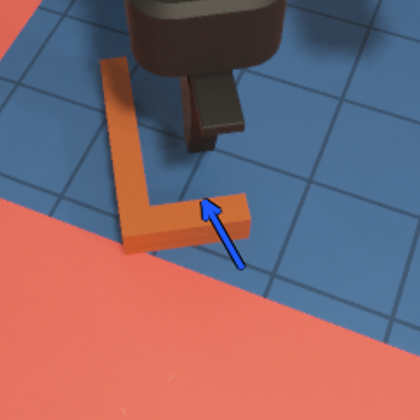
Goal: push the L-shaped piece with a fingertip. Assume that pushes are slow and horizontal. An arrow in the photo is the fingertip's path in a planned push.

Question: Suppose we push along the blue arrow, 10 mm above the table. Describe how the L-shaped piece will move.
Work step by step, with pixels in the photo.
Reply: The push goes from (241, 266) to (205, 202).
In the photo, it goes mostly up.
The center of mass is at (146, 170).
The push's line passes right of the center of mass.
Pushing up, right of the center of mass, turns it counterclockwise.
Answer: It slides, and turns counterclockwise by about 5° (seen from above).
